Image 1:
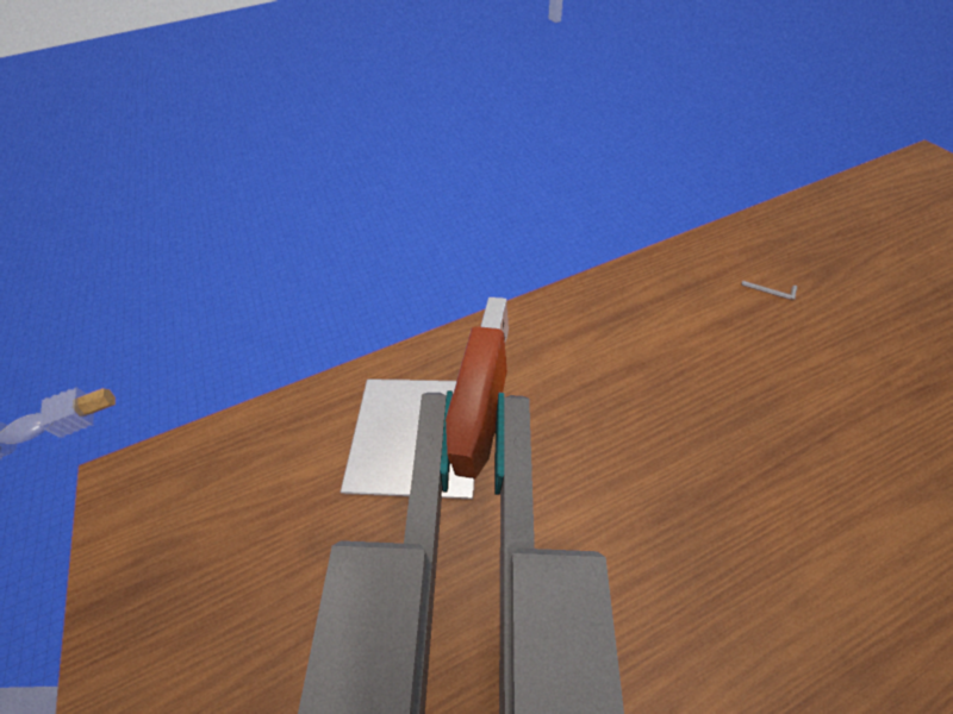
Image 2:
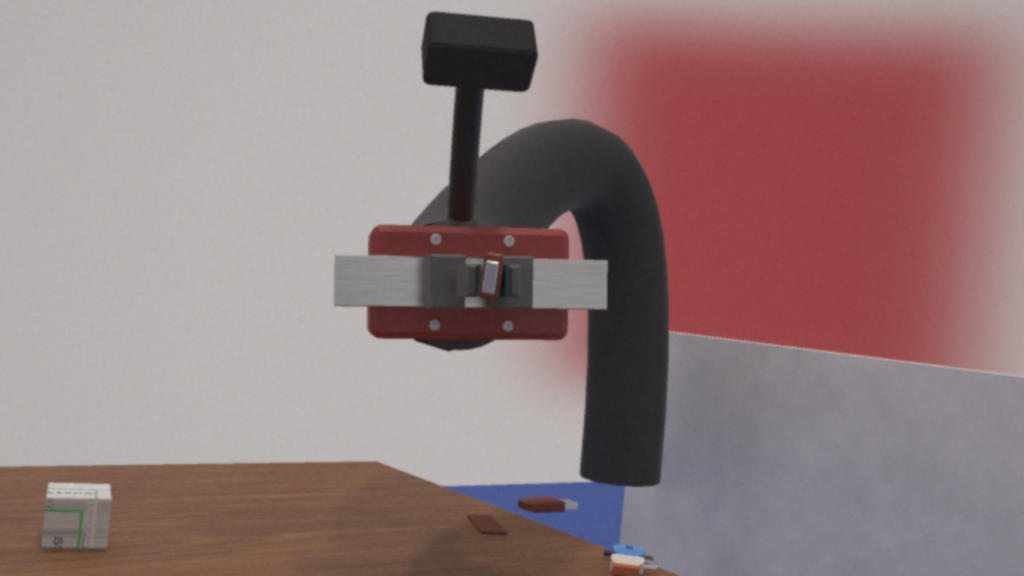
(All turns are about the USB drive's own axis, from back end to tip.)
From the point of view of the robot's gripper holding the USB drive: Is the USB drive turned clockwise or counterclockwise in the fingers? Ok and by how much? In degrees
Counterclockwise, 7.4 degrees
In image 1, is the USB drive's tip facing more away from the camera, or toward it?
Away
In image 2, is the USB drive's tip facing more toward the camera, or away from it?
Toward
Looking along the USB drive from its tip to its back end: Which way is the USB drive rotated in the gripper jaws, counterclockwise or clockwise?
Clockwise
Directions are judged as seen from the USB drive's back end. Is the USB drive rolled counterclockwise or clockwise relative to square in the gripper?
Counterclockwise
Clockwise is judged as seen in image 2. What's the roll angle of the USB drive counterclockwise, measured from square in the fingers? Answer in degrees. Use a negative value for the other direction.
-7.4
